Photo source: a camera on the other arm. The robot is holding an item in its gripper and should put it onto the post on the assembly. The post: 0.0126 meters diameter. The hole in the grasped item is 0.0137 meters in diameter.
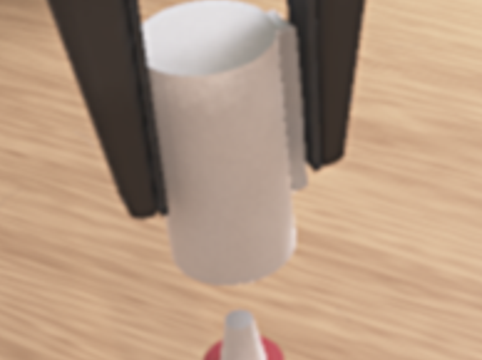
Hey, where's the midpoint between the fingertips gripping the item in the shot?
(233, 180)
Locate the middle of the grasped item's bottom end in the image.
(233, 245)
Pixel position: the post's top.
(238, 319)
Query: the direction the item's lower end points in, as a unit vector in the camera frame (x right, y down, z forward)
[0.07, 0.73, 0.68]
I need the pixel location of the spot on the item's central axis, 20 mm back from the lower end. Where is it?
(216, 122)
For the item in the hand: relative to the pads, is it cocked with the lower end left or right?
Right
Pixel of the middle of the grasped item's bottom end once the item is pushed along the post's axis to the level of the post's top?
(236, 276)
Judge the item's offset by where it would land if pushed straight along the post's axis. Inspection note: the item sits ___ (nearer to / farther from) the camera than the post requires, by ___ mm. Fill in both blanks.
Farther from, 9 mm
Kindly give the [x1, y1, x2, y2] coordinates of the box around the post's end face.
[224, 309, 252, 329]
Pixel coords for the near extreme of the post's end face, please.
(239, 328)
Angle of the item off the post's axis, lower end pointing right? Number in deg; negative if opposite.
2
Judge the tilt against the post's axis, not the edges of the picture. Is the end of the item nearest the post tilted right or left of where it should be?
right
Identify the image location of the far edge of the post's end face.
(237, 309)
